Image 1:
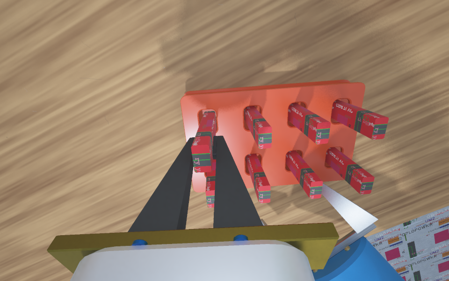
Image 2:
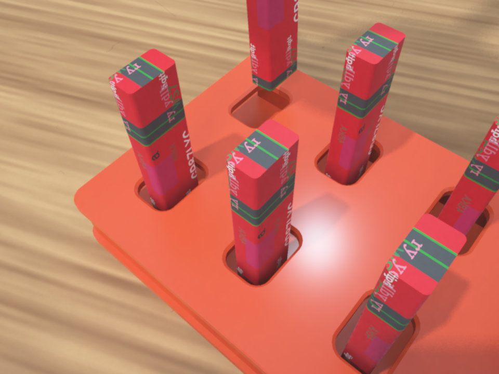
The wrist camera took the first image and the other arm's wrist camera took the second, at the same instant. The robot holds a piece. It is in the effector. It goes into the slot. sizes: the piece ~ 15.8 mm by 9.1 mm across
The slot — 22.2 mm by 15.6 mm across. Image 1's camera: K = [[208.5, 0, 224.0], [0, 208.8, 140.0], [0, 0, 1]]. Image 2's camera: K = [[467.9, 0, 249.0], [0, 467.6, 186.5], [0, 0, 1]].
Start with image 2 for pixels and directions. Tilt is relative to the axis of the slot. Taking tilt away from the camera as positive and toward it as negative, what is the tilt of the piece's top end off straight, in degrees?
+2°

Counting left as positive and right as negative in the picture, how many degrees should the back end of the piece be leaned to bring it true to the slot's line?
-2°

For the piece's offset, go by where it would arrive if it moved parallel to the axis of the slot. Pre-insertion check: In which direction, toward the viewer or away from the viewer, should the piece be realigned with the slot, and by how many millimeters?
Toward the viewer, 2.0 mm

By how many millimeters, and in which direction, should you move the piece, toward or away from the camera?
2.0 mm toward the camera

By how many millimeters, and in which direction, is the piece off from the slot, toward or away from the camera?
2.0 mm away from the camera

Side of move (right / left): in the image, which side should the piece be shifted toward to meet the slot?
Left

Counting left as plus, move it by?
5.1 mm
